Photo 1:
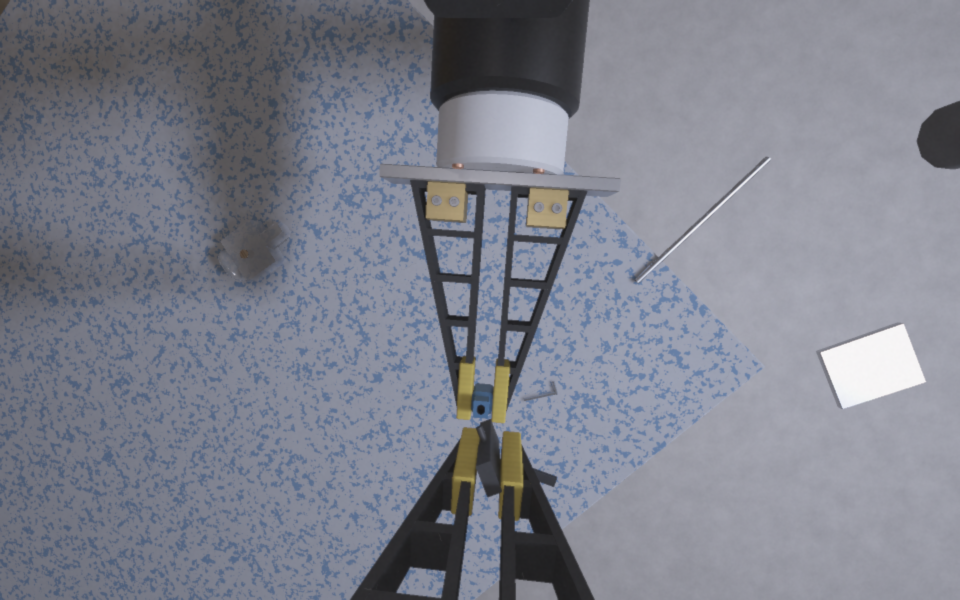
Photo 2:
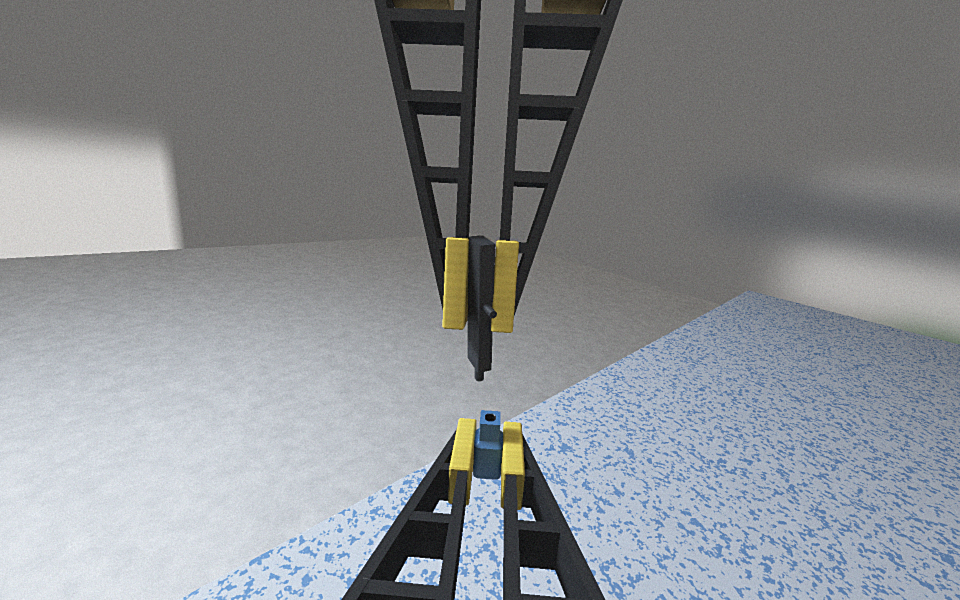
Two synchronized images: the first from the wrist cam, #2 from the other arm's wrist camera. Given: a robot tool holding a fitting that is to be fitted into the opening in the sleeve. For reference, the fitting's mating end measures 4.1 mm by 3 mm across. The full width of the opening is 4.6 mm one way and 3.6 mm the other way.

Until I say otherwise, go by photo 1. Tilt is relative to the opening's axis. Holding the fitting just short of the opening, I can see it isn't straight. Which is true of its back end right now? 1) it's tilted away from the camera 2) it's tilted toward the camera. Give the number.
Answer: 2
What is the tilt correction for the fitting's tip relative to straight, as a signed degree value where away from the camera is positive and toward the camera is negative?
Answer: -5.3°
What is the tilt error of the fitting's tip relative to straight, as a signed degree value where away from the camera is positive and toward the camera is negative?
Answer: +5.3°
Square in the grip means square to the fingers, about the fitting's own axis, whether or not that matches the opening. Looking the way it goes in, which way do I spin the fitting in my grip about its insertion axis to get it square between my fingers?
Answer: Clockwise
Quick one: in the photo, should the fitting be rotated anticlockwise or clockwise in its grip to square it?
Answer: It should be rotated clockwise in its grip.
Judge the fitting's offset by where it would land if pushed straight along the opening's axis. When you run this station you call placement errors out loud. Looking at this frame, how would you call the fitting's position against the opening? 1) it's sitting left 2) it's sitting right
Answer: 2
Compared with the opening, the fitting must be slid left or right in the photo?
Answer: Left
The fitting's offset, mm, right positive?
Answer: 4.9 mm
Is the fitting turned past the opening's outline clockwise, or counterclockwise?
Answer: counterclockwise
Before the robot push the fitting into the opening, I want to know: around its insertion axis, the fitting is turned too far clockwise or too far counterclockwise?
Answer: Too far counterclockwise
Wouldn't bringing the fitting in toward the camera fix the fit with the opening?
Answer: Yes
